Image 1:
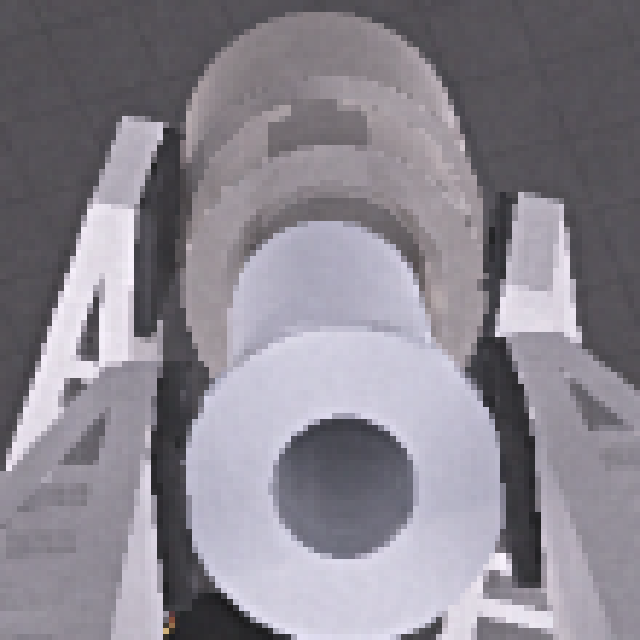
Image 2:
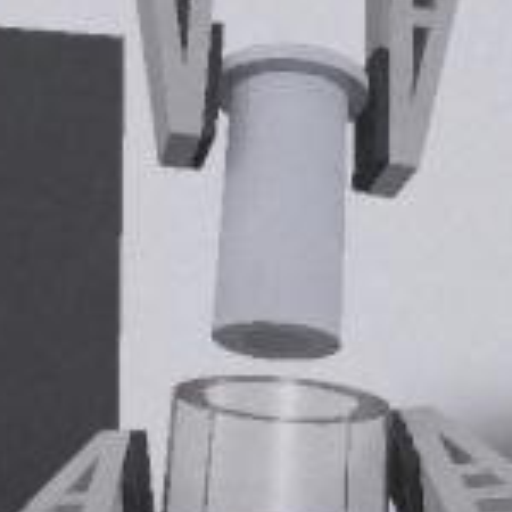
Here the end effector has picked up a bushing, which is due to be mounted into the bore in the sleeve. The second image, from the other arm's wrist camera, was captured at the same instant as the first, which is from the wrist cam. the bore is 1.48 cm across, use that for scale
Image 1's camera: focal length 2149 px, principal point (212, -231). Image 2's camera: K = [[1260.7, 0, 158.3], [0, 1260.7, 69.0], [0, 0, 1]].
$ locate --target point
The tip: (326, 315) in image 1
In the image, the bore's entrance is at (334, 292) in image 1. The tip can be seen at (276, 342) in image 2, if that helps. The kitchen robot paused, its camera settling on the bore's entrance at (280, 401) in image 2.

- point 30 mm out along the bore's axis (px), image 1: (350, 457)
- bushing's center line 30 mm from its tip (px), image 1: (342, 470)
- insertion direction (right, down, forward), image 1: [0.02, -0.11, 0.99]
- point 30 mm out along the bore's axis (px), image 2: (294, 144)
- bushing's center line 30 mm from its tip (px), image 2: (288, 100)
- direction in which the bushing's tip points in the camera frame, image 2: [-0.10, 0.87, -0.48]
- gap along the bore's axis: 6 mm
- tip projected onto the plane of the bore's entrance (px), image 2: (272, 401)
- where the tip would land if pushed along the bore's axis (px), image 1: (324, 284)
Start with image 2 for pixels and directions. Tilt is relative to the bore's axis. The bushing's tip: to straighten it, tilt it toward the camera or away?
Away, by 3°.
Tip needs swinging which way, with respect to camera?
Away from the camera.
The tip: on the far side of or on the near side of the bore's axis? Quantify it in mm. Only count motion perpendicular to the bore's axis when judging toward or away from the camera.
0 mm
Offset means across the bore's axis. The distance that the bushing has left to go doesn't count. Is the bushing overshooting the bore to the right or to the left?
left
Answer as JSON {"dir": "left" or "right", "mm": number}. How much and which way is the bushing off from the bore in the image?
{"dir": "left", "mm": 1}
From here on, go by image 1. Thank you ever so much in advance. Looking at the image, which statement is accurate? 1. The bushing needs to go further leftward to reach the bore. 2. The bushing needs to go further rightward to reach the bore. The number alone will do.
2
